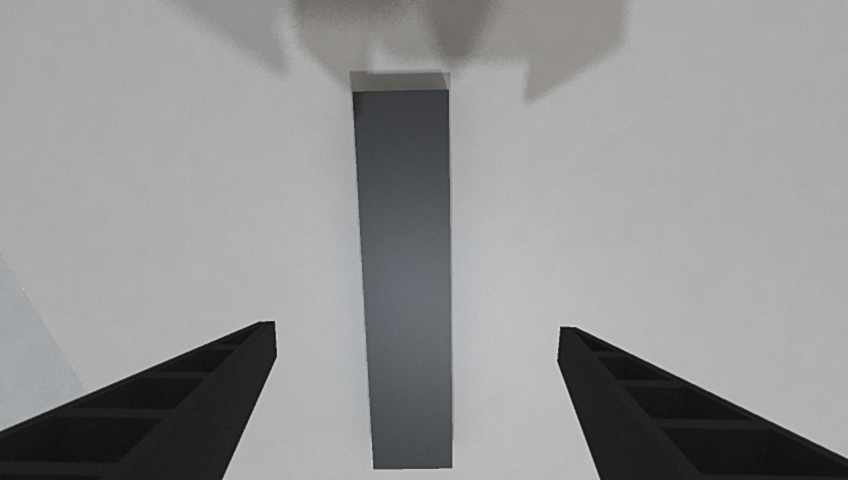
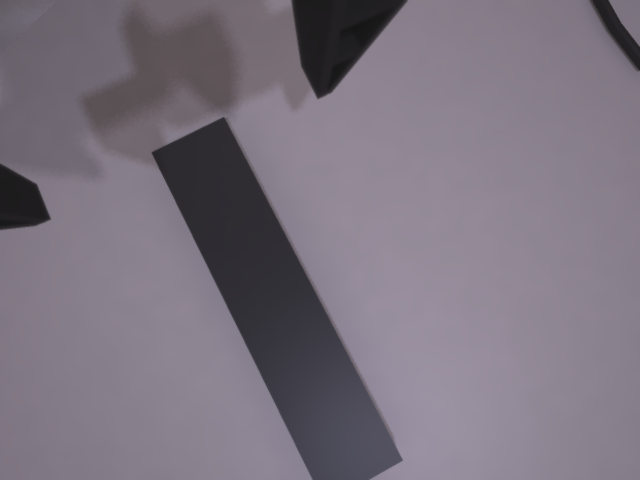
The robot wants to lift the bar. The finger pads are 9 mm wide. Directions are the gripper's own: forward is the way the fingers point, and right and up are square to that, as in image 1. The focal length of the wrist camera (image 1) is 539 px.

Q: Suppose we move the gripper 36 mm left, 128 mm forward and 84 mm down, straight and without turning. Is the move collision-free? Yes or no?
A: No

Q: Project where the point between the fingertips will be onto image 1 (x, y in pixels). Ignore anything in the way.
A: (349, 379)
